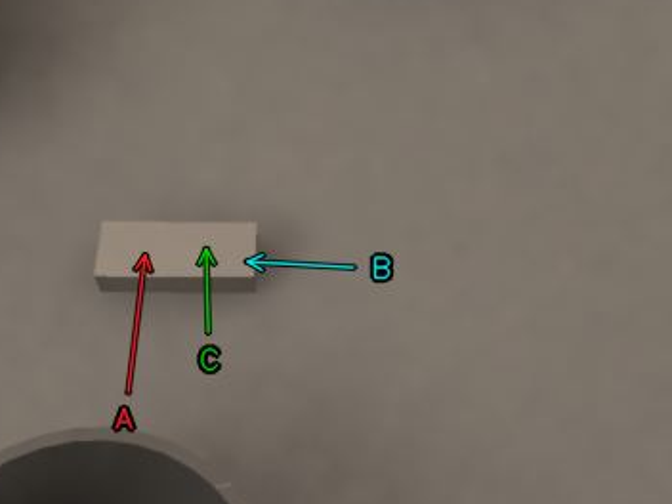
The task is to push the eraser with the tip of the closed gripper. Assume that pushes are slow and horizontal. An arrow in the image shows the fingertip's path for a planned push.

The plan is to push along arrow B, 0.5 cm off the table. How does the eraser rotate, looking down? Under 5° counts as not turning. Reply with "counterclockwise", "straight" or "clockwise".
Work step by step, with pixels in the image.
The push goes from (353, 267) to (247, 261).
In the image, it goes mostly left.
The center of mass is at (179, 257).
The push's line passes through the center of mass.
Pushing left, through the center of mass, slides it with almost no turn.
Answer: straight
